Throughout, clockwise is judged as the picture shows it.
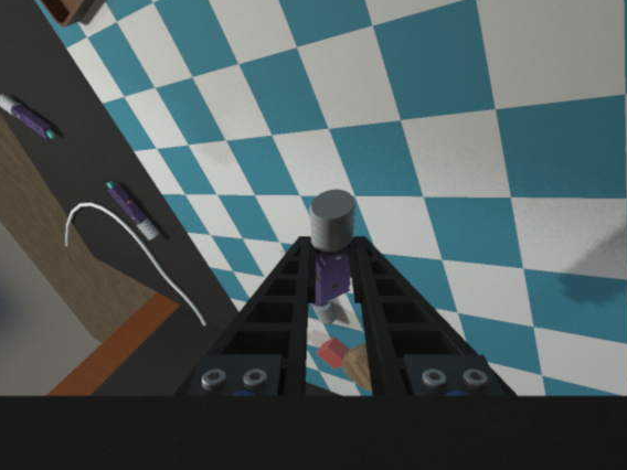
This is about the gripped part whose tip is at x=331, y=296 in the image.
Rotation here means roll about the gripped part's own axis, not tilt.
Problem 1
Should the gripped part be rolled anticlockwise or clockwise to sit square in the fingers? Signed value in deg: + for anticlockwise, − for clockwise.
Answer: -27
